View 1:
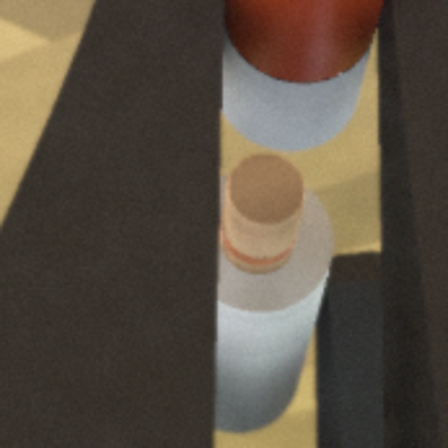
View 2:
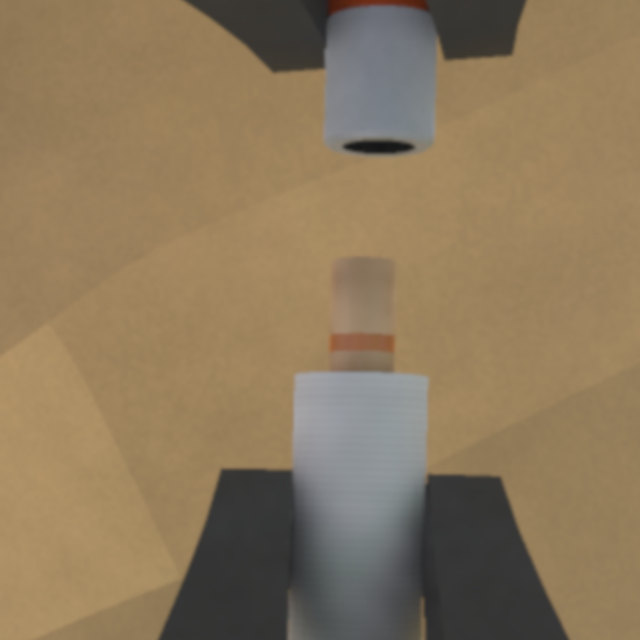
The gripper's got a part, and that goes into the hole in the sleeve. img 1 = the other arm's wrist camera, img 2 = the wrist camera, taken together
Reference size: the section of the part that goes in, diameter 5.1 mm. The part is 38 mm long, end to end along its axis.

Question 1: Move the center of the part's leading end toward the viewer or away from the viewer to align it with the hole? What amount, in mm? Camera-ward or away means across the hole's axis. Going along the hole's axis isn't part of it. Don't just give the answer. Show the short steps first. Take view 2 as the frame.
View 2: leading end at [363, 261], hole at [378, 147]
View 1: leading end at [266, 188], hole at [286, 87]
Let g be the gap along the axis, d the offset away from view 2's camera, and s the offset to the right in view 2
s ≈ -0.9 mm
In view 2 it looks 8.7 mm out along the axis: 0.98 g + 0.2 d = 8.7
In view 1 it looks 6.6 mm out along the axis: 0.42 g - 0.87 d - 0.26 s = 6.6
Solving: g = 9.4 mm, d = -2.8 mm
Final answer: 2.8 mm away

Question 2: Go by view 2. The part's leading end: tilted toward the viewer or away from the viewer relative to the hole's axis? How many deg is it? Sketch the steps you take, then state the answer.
If it were straight, the part would be seen about 82° from end-on
It's seen about 82° from end-on
Its back end leans 82 - 82 = 0°
Final answer: 0 degrees

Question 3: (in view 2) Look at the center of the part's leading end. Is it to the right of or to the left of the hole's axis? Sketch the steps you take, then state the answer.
Leading end at [363, 261], hole at [378, 147]
Gap along the axis ≈ 9.5 mm
Pushed straight in, it lands at [367, 139]
Its miss has a component of 11.7 px to the left
Scale that way ≈ 12.77 px/mm
Offset = 11.7 / 12.77 = 0.9 mm
Final answer: left

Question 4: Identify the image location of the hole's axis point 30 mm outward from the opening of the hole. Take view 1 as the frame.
[254, 258]

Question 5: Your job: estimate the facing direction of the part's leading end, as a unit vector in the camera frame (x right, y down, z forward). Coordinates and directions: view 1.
[0.00, -0.51, -0.86]

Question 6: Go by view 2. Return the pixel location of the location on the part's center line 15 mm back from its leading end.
[359, 453]

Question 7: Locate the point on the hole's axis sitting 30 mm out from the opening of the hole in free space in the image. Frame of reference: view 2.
[368, 523]

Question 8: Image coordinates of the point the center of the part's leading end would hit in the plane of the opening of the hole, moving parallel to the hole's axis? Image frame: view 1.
[276, 129]
